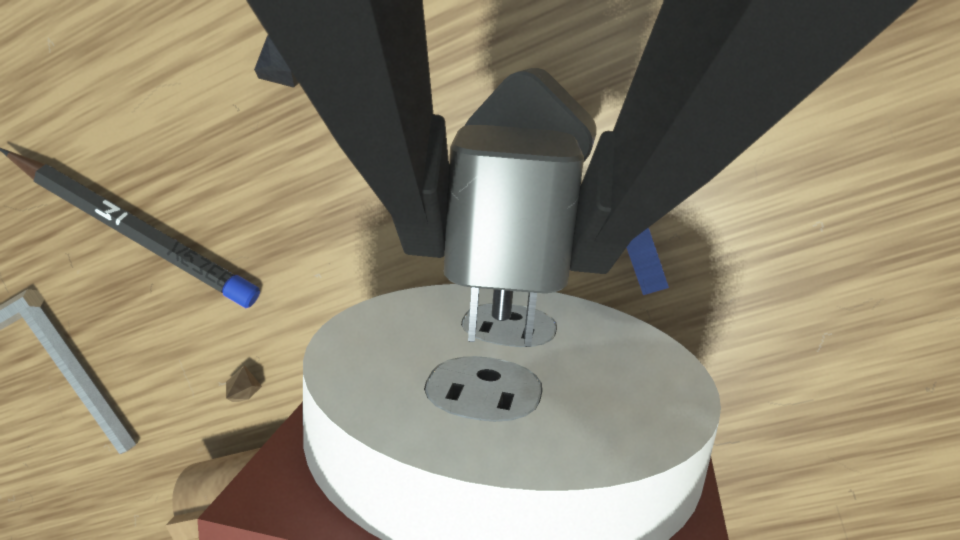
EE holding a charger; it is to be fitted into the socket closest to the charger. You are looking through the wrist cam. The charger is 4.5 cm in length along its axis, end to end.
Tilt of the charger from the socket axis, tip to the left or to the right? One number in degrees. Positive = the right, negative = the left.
1

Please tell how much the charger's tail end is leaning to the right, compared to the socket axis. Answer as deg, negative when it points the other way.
-1

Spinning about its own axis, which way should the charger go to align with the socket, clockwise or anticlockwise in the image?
It should go clockwise.

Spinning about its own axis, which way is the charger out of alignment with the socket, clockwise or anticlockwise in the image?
It's out anticlockwise.

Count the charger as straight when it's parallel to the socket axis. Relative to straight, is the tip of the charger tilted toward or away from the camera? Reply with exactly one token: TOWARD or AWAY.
AWAY

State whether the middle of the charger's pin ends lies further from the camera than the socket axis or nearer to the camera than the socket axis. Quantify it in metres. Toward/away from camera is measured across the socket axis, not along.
0.004 m nearer

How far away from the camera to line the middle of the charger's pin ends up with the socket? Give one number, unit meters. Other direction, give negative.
0.004

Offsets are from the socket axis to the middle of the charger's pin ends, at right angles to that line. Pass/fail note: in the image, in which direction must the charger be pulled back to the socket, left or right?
Left

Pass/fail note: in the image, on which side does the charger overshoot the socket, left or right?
Right

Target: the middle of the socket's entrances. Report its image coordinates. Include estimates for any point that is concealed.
(484, 386)

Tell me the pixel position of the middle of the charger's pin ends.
(500, 328)

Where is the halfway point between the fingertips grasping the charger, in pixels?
(508, 233)

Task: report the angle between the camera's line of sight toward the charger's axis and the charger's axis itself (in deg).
63

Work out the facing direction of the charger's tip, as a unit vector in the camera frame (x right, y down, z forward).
[-0.07, 0.92, 0.38]

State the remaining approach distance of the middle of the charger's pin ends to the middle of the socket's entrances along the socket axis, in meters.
0.018 m

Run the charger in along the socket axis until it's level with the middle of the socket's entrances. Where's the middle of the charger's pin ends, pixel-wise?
(493, 395)
